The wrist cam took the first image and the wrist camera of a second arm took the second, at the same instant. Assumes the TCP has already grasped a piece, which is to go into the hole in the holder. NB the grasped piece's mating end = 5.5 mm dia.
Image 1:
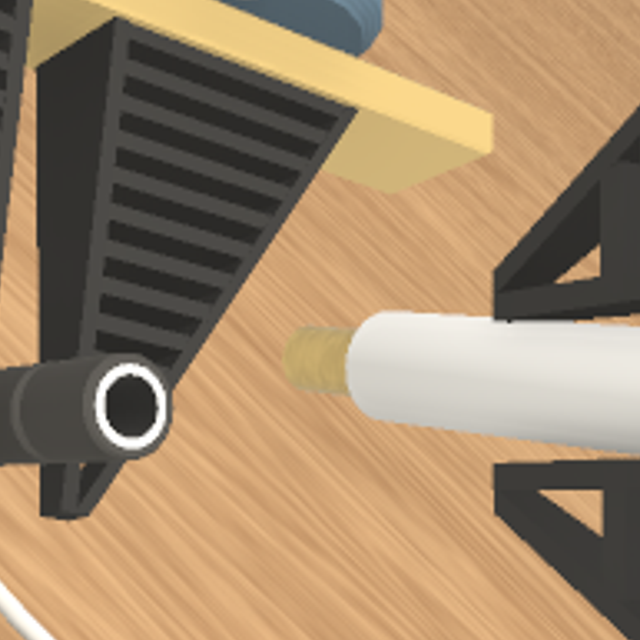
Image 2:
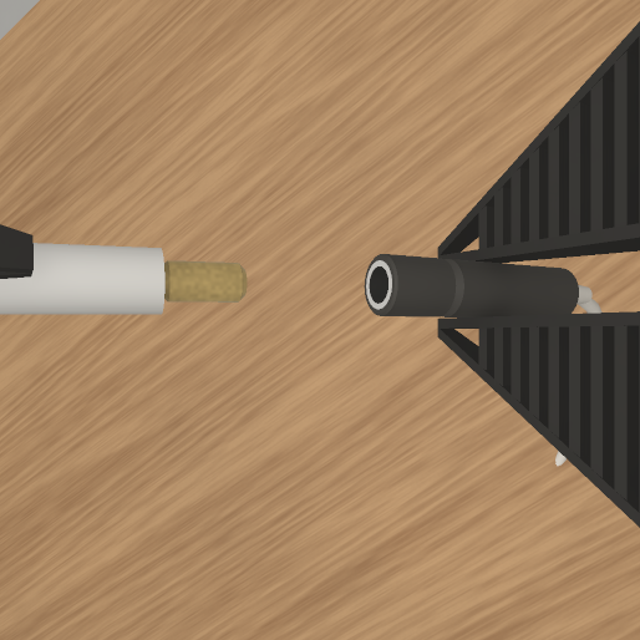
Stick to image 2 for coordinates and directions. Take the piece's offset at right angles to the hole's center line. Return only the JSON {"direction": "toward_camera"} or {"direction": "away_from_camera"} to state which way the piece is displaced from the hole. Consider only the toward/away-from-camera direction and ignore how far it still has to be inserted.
{"direction": "toward_camera"}
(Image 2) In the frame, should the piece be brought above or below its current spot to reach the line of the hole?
Above
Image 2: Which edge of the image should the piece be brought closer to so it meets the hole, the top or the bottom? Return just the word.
top
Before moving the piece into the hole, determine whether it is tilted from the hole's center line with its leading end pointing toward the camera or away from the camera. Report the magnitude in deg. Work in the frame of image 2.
toward, 7.2 degrees
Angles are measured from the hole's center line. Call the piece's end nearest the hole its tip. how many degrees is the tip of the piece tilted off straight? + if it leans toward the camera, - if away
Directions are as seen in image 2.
+7.2°
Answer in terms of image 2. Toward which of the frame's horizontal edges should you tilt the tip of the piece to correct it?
Toward the bottom edge
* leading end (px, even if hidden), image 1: [302, 357]
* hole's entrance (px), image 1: [131, 406]
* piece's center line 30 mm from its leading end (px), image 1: [561, 383]
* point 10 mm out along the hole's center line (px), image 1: [192, 401]
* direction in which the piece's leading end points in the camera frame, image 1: [-0.64, -0.11, 0.76]
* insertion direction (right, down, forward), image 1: [-0.65, 0.02, 0.76]
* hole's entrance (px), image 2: [378, 284]
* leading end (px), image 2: [243, 282]
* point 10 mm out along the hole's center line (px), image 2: [324, 282]
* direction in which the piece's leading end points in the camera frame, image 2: [0.90, -0.02, 0.43]
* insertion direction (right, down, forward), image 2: [0.84, 0.00, 0.54]
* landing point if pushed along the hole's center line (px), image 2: [389, 289]
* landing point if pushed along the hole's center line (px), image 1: [143, 374]
